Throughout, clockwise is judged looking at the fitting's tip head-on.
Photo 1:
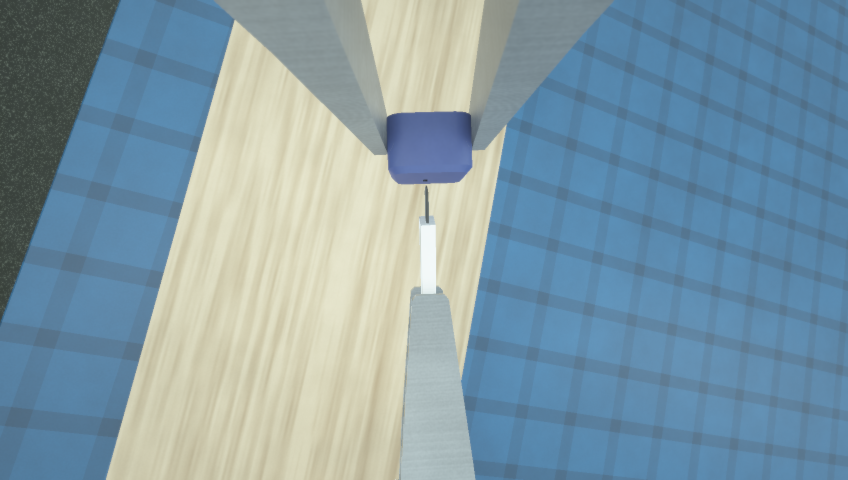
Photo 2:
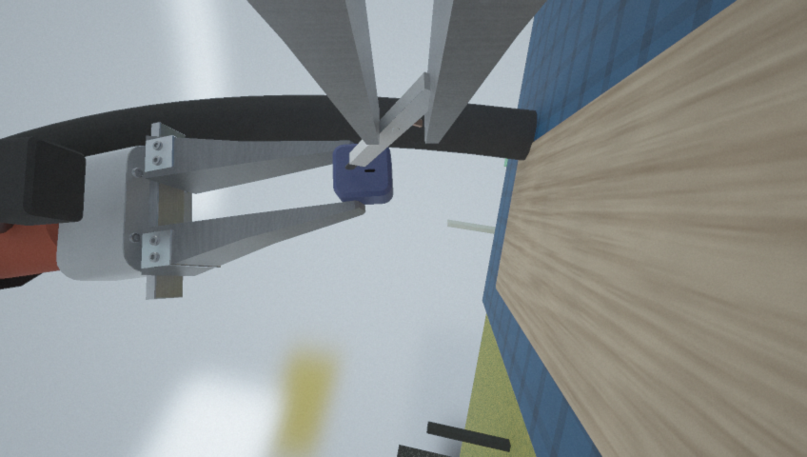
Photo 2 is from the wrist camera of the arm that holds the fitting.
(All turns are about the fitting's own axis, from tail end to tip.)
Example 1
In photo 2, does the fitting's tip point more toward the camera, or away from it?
away
